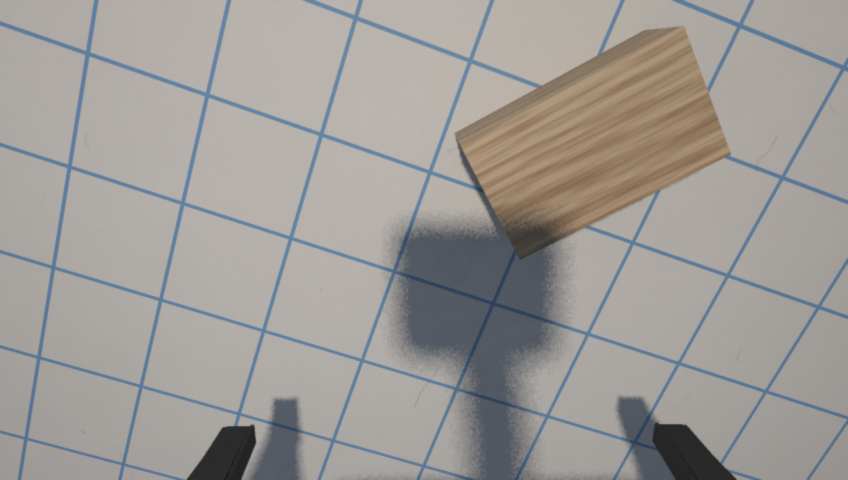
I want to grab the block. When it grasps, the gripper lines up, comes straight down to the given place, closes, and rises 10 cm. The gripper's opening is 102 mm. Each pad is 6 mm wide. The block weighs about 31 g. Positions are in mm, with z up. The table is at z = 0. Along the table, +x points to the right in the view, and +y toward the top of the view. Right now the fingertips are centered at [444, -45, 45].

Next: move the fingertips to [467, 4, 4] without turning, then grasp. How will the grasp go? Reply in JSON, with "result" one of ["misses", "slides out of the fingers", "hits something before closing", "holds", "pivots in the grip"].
{"result": "slides out of the fingers"}

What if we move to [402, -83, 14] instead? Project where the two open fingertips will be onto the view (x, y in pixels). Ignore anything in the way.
[164, 469] and [474, 468]
